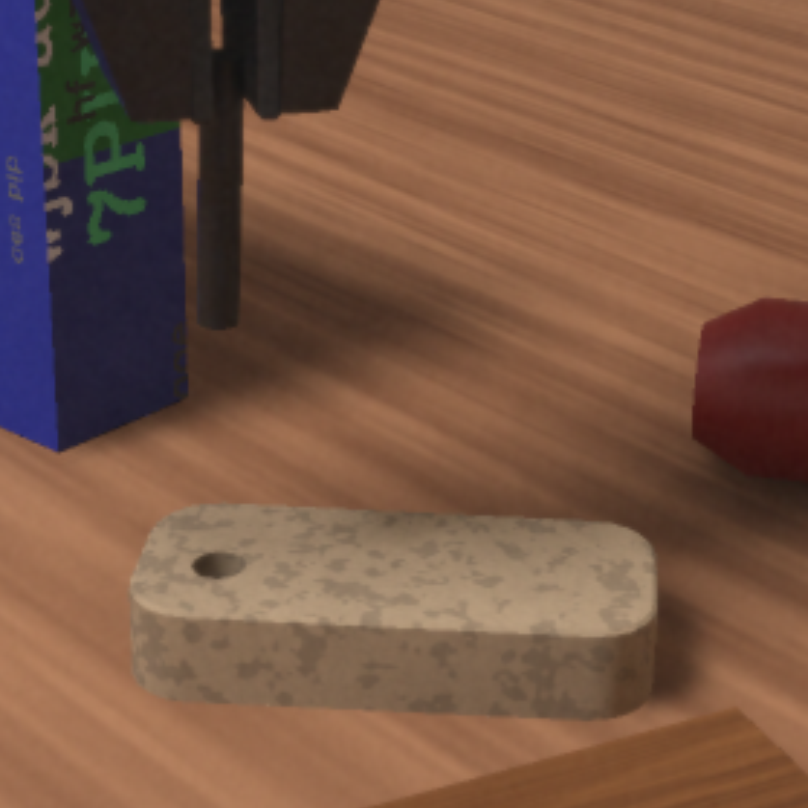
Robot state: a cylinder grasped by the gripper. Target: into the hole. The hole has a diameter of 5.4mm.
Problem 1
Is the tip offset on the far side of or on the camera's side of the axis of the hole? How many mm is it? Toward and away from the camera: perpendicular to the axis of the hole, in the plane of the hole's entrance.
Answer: camera's side, 2 mm
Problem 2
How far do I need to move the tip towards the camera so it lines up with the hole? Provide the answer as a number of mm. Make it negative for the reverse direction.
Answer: -2
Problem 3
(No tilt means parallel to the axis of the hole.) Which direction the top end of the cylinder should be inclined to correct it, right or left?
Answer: It should be inclined to the left.
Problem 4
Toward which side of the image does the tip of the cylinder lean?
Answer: Left
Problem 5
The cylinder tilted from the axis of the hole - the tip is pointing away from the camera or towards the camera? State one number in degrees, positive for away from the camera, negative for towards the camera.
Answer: 2
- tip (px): (218, 320)
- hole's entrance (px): (219, 565)
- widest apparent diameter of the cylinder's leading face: 44 px
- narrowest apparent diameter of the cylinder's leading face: 18 px
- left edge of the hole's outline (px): (191, 566)
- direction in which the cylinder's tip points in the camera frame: [-0.09, 0.91, 0.41]
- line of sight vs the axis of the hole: 61 deg
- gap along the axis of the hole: 27 mm
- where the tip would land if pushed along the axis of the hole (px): (223, 574)
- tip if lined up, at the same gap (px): (214, 313)
